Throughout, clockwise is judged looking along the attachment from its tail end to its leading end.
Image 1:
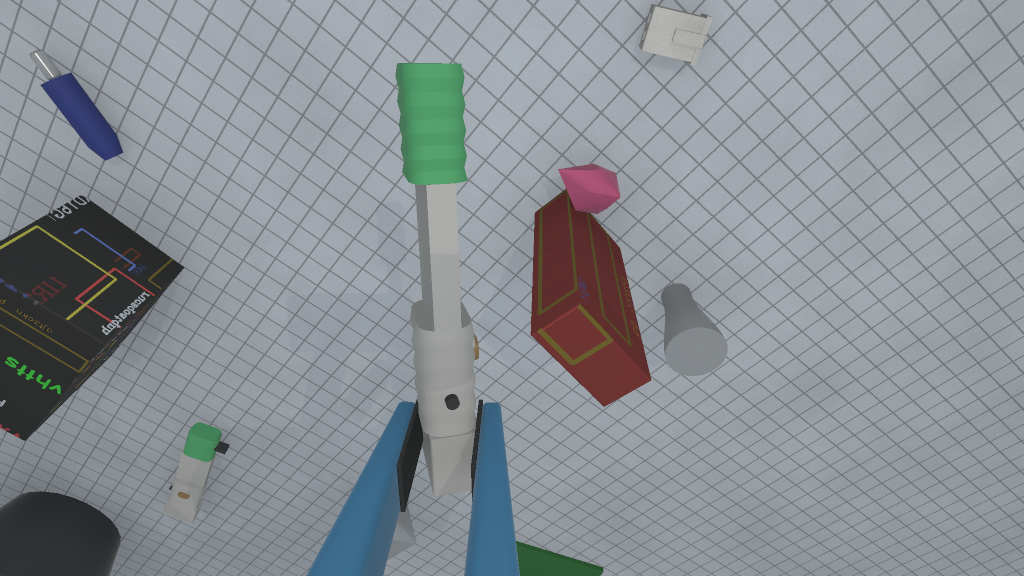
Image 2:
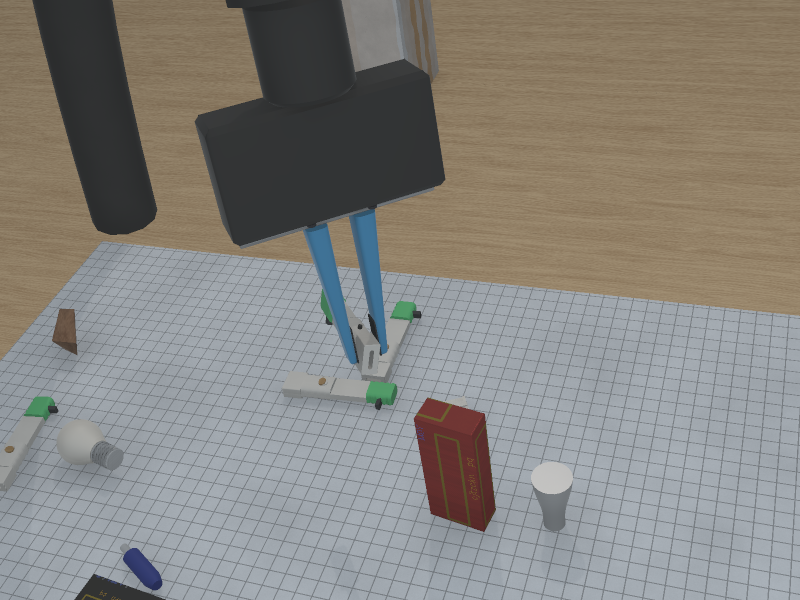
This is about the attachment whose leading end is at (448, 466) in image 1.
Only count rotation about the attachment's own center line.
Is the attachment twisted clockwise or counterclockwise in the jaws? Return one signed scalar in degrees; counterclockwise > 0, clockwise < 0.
17

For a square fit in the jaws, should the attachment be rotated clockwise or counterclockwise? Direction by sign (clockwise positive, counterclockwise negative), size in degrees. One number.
17
